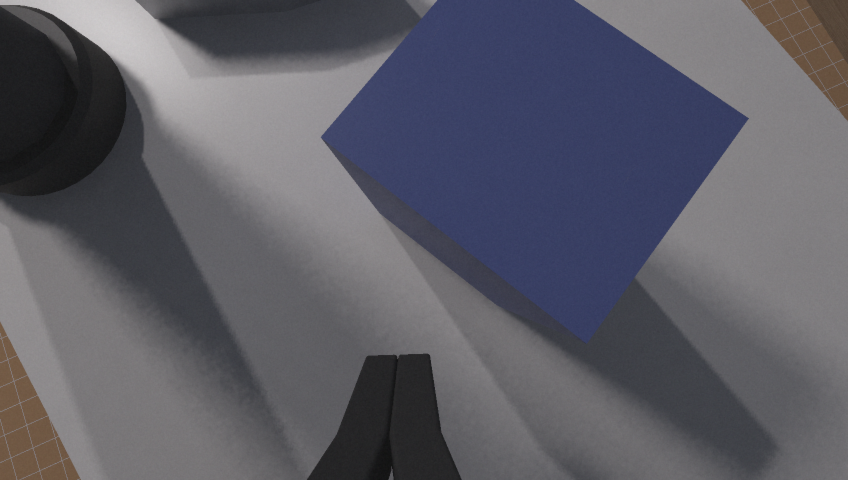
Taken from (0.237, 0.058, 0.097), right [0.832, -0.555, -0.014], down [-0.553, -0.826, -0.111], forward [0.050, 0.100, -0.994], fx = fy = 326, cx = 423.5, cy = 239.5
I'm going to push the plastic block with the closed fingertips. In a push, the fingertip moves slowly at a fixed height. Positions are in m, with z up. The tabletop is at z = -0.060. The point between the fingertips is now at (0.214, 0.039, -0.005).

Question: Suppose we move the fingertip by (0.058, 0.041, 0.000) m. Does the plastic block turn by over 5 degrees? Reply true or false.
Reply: true
